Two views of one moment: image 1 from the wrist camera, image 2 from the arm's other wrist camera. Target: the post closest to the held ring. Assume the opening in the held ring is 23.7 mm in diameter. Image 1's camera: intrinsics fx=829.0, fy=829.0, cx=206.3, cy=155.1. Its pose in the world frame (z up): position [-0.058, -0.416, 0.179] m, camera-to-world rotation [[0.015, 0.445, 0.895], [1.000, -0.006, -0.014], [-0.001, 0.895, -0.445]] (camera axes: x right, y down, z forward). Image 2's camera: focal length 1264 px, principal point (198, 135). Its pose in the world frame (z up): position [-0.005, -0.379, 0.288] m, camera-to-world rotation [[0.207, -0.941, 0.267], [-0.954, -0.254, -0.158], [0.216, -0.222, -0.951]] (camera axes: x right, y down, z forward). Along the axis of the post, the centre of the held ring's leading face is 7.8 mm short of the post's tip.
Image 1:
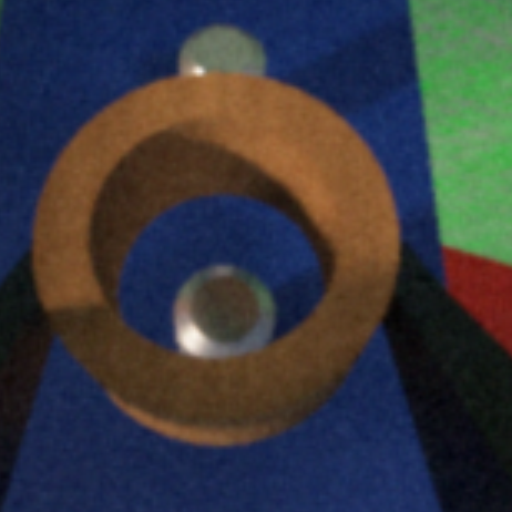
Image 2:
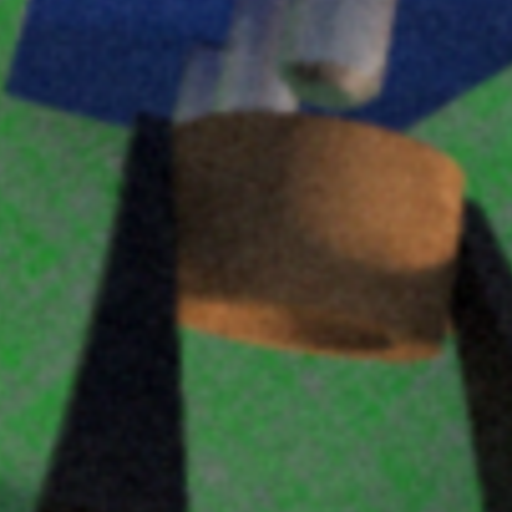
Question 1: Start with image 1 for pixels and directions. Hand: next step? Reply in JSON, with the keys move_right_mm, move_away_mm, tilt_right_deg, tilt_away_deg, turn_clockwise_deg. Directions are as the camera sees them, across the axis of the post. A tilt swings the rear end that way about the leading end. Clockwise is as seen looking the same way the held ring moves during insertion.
{"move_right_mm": 0.5, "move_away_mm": -0.1, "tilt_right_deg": 2, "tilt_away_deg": 1, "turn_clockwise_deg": 0}
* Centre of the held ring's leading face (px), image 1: (220, 289)
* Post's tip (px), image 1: (224, 309)
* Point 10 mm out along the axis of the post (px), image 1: (224, 284)
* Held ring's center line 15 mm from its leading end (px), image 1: (216, 247)
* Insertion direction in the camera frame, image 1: [0.01, 0.45, 0.90]
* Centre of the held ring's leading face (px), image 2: (315, 159)
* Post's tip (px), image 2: (323, 95)
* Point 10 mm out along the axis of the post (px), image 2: (308, 176)
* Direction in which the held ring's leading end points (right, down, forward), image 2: [0.17, -0.94, 0.28]
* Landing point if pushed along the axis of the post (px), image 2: (327, 97)
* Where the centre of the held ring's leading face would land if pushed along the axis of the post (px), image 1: (220, 308)
